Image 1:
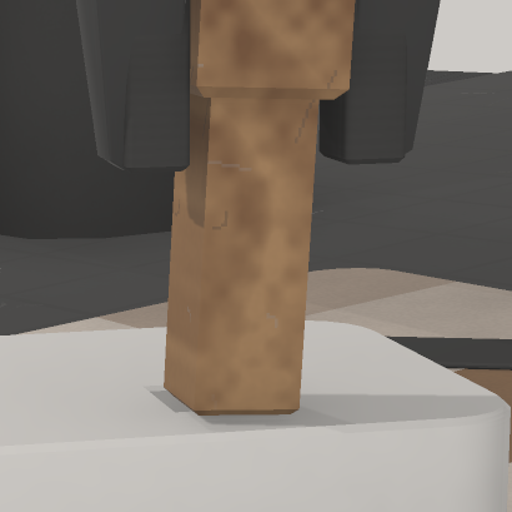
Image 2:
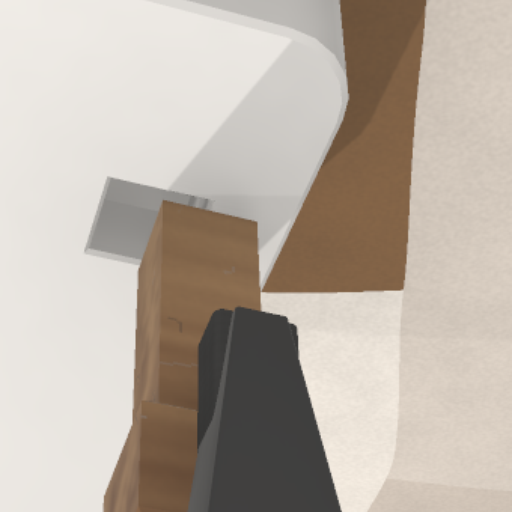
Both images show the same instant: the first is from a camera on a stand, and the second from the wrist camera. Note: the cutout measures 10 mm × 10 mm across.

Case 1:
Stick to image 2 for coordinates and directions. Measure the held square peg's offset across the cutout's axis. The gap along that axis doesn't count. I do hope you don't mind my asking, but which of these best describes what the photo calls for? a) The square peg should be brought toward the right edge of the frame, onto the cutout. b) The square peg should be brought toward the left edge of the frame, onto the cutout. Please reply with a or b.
b
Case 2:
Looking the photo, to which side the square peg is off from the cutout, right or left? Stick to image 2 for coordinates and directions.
Right
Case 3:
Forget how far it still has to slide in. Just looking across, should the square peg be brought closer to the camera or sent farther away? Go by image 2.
closer
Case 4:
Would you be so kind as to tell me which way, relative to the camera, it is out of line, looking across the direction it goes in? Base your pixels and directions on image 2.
Away from the camera
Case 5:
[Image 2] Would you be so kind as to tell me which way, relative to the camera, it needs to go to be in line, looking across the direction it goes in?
Toward the camera
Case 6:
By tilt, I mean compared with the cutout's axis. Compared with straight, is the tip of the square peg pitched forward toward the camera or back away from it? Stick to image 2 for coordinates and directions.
The tip is pitched back away from the camera.
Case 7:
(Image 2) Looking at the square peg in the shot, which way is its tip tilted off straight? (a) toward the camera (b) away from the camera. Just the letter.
b
